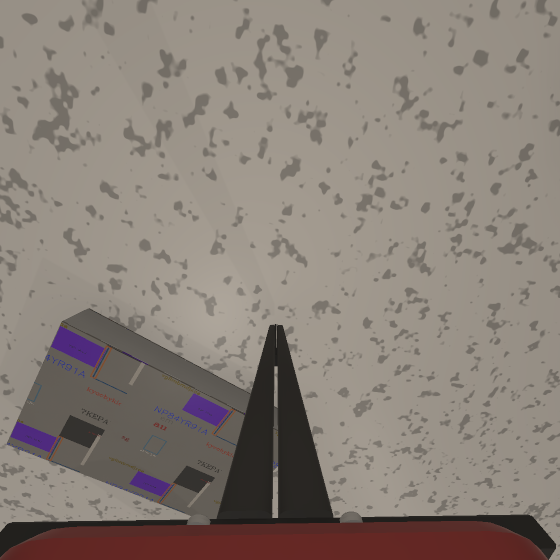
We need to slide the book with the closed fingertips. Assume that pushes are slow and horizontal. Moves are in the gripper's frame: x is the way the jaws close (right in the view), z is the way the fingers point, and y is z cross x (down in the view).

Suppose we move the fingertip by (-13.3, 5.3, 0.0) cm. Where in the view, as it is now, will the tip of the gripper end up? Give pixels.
(107, 389)

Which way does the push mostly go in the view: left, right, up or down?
left

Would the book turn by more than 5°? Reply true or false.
true

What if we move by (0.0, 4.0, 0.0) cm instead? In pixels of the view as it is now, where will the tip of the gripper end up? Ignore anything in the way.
(275, 374)

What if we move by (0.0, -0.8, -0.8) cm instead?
(276, 325)

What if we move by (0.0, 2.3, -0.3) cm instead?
(276, 359)

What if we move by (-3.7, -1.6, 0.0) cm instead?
(223, 309)

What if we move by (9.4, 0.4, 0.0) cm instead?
(403, 334)
